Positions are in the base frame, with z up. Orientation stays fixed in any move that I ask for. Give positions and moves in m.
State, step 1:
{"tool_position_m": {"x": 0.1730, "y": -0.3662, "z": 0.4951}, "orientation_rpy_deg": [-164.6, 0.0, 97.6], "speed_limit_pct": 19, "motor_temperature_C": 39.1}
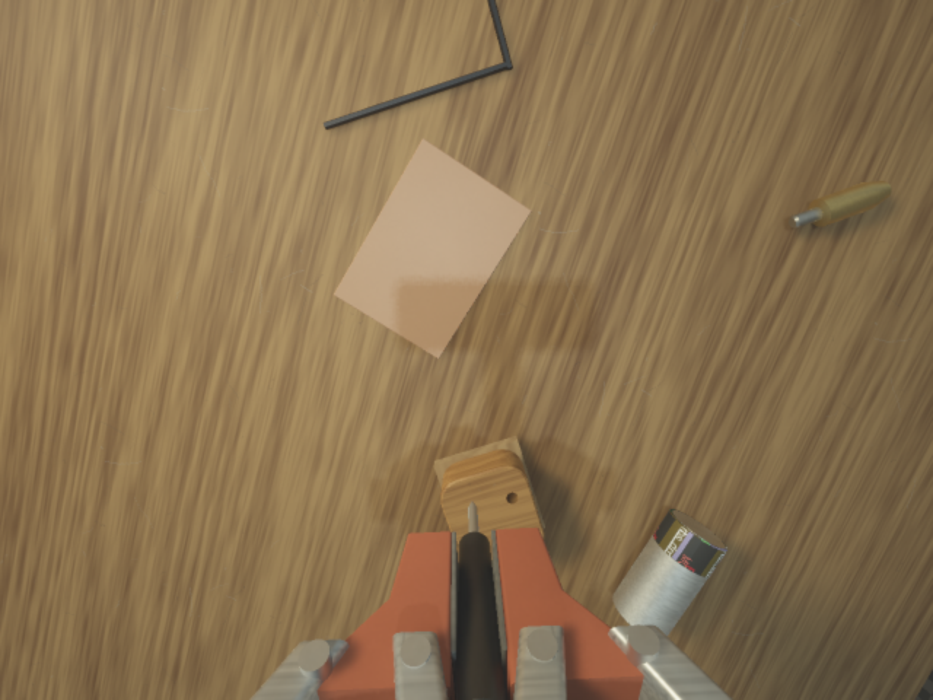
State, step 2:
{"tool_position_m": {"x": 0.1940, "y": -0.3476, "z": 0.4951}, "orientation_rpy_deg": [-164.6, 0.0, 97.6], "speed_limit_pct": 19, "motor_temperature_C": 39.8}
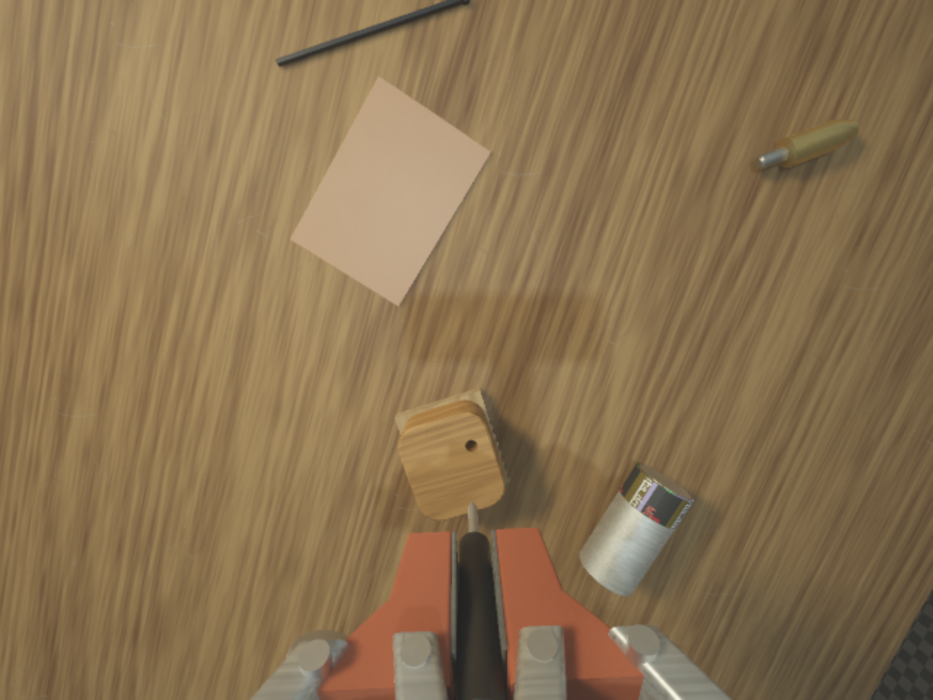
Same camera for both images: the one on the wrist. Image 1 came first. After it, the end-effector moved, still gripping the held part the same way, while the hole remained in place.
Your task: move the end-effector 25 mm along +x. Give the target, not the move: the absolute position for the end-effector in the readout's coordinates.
{"x": 0.2190, "y": -0.3476, "z": 0.4951}

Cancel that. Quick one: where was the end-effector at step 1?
{"x": 0.1730, "y": -0.3662, "z": 0.4951}
